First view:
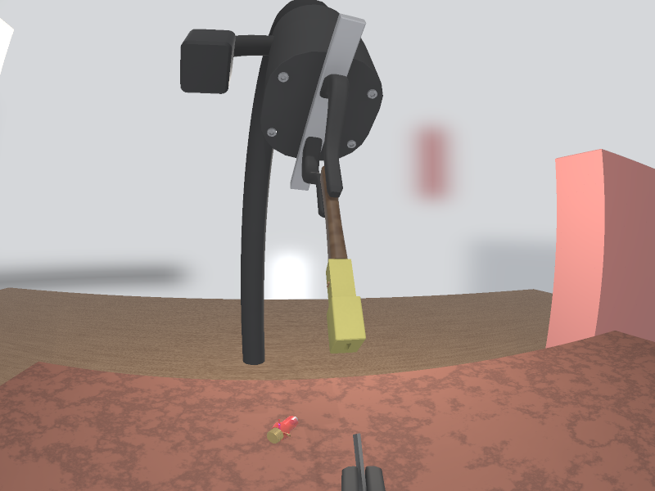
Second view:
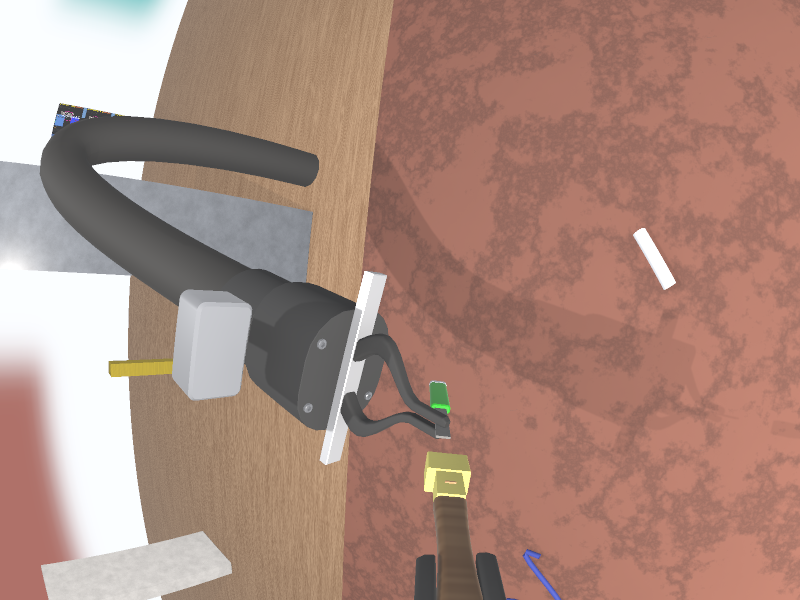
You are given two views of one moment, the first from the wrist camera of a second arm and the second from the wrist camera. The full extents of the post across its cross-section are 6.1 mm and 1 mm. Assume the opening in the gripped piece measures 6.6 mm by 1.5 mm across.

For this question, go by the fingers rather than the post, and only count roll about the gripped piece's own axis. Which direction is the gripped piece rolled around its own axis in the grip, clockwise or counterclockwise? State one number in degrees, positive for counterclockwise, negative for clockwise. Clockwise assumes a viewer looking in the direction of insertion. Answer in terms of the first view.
-8
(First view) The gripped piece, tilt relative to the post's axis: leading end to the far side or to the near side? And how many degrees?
0°
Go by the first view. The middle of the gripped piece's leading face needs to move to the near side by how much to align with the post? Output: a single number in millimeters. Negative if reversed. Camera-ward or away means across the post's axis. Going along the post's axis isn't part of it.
-0.1
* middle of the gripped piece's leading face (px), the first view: [347, 346]
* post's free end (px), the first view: [356, 433]
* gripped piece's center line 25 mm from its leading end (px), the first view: [339, 274]
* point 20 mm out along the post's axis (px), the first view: [349, 367]
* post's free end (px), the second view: [443, 437]
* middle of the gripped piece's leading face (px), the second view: [445, 464]
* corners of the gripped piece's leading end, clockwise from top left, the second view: [427, 450], [467, 454], [463, 477], [423, 473]
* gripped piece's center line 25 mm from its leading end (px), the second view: [449, 499]
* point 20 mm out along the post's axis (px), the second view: [445, 456]
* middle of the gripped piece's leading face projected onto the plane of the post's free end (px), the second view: [442, 437]
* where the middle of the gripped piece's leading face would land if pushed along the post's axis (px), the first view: [356, 433]
